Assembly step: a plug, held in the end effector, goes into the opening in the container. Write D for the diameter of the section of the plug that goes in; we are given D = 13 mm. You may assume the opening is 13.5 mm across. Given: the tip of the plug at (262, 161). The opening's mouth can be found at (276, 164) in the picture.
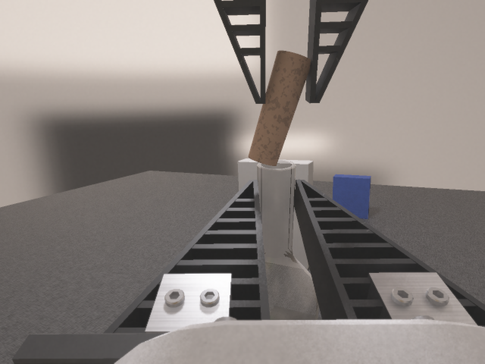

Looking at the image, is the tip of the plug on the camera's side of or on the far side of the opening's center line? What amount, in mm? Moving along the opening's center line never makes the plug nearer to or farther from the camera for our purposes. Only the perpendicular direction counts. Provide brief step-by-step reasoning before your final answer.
Tip at (262, 161), opening at (276, 164)
Gap along the axis ≈ 3.5 mm
Pushed straight in, it lands at (262, 169)
Its miss has a component of 5.0 px towards the camera
Scale that way ≈ 0.68 px/mm
Offset = 5.0 / 0.68 = 7.4 mm
Answer: Camera's side, 7.4 mm
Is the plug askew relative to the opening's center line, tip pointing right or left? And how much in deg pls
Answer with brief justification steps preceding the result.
Tip at (262, 161)
30 mm back along its center line: (285, 87)
If it were straight, that would be at (262, 84)
The difference has a component of 22.9 px right
At about 2.63 px/mm, that's 22.9 / 2.63 = 8.7 mm
Its back end leans asin(8.7 / 30) = 17° that way, so its tip points left
Answer: Left, 17°
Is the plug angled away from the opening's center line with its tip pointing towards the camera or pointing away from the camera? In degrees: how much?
Towards, 7°
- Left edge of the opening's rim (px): (261, 164)
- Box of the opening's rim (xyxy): [261, 160, 291, 168]
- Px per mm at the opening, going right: 2.3
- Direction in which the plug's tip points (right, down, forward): [-0.28, 0.93, 0.25]
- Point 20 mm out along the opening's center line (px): (277, 117)
